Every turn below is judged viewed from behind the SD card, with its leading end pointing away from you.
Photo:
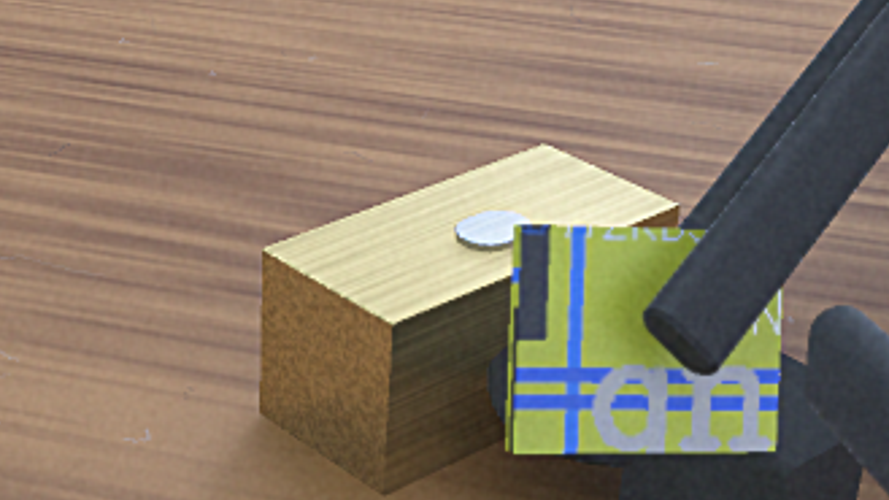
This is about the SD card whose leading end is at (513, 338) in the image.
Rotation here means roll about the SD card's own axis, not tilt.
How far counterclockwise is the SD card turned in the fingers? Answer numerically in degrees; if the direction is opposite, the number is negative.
16
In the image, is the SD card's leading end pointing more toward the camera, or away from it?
toward
